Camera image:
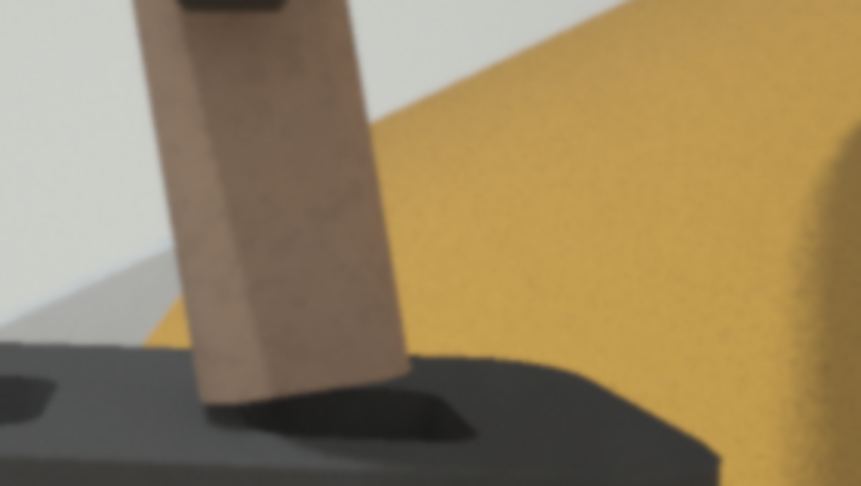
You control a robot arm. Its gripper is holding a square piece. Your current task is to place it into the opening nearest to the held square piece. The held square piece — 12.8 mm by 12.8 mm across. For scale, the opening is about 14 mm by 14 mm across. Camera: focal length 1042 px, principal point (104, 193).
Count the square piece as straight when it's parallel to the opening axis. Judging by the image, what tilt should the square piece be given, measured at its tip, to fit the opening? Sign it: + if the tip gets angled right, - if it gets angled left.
-11°
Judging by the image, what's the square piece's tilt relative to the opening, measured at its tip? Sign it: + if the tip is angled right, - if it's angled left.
11°
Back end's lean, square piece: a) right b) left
b
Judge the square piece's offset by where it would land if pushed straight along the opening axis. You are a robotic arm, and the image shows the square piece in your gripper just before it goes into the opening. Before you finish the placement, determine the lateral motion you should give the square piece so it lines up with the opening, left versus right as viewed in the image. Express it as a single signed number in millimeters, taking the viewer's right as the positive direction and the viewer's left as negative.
+3.3 mm
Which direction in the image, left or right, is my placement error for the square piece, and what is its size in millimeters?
Left, 3.3 mm
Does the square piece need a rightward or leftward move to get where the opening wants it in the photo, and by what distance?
Rightward, 3.3 mm
